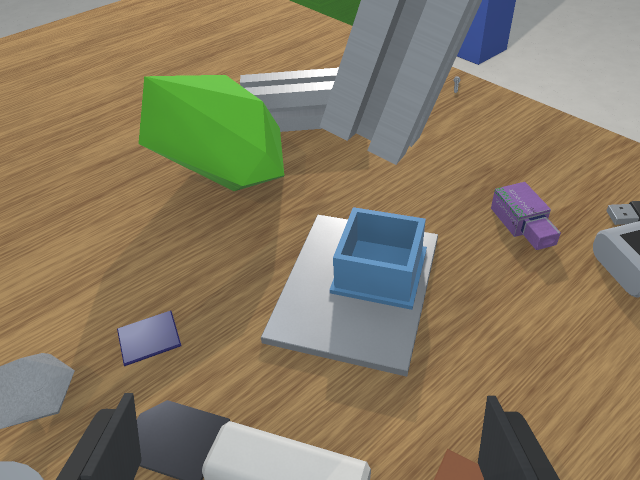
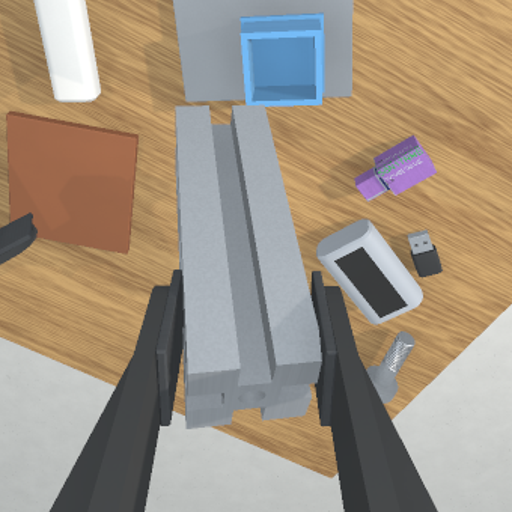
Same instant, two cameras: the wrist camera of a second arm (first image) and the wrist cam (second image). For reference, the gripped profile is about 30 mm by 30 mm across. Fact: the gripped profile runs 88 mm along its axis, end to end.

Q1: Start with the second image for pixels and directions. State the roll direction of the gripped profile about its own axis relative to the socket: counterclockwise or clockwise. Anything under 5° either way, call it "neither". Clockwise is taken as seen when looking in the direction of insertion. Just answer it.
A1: clockwise
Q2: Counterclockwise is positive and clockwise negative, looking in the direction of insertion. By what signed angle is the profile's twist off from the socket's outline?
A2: -8.9°
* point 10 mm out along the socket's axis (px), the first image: (381, 222)
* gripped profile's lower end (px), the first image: (371, 132)
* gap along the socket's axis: 71.9 mm
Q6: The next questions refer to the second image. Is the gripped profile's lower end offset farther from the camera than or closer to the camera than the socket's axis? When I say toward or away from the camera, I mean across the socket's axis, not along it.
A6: farther
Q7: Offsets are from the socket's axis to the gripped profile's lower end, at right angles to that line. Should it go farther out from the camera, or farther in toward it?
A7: Farther in toward the camera, 4.6 mm.
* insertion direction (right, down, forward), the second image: [0.08, -0.42, 0.91]
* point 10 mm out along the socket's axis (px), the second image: (281, 77)
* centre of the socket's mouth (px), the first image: (380, 237)
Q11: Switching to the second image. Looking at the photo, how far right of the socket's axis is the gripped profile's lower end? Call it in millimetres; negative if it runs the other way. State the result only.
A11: -20.0
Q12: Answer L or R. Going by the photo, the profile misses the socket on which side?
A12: L
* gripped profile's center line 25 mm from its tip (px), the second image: (225, 191)
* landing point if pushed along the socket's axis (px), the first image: (369, 267)
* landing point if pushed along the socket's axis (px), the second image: (239, 70)
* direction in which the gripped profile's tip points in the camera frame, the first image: [-0.29, 0.76, 0.59]
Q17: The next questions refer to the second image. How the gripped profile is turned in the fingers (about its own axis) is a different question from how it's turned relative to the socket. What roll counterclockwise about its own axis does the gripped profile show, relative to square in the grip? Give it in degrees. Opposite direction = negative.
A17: -4.7
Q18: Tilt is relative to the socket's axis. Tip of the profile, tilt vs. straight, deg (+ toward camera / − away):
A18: 14.2°
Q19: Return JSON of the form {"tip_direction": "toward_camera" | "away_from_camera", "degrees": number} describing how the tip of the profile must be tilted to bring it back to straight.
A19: {"tip_direction": "away_from_camera", "degrees": 14.2}
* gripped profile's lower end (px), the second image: (218, 138)
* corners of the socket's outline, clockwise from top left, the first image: (357, 211), (418, 221), (406, 266), (340, 254)
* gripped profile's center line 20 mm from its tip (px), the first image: (391, 81)
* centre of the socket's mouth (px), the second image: (282, 69)
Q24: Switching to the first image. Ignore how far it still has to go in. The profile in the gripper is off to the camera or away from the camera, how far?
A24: To the camera, 19.9 mm.
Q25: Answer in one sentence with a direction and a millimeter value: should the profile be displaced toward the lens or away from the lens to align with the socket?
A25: It should be displaced 19.9 mm away from the lens.
